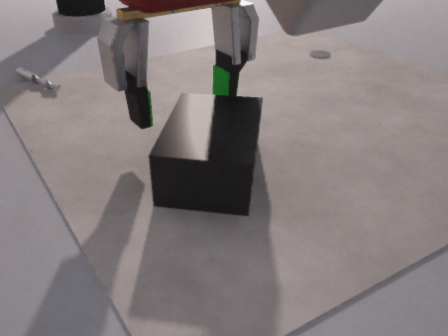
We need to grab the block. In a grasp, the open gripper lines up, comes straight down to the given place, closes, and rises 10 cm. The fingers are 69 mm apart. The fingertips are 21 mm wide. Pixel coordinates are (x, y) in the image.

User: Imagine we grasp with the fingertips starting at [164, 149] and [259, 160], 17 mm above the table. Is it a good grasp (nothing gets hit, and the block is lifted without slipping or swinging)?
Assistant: Yes
